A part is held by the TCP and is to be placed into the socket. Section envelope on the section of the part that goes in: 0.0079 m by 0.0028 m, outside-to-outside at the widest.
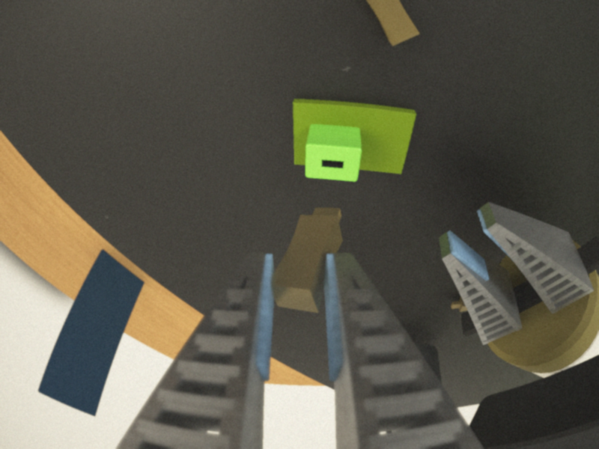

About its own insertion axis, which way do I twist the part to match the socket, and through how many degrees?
Clockwise, through 15 degrees.
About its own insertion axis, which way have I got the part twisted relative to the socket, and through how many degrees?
Counterclockwise, through 15 degrees.
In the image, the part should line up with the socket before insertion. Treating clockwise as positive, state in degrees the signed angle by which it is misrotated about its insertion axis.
-15°
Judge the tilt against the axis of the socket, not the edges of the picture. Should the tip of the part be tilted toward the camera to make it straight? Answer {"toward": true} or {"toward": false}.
{"toward": true}
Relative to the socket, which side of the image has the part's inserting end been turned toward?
Right
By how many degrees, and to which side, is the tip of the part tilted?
12° to the right
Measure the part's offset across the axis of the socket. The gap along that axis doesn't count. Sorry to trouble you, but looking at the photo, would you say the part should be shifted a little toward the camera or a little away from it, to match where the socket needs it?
away
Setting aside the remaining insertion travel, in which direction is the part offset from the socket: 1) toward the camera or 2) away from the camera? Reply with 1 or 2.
1
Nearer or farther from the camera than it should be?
nearer
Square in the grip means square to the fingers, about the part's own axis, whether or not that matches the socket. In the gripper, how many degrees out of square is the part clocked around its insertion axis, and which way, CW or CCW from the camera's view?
15° CCW
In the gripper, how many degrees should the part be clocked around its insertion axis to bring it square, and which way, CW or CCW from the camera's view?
15° CW
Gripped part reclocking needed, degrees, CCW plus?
-15°
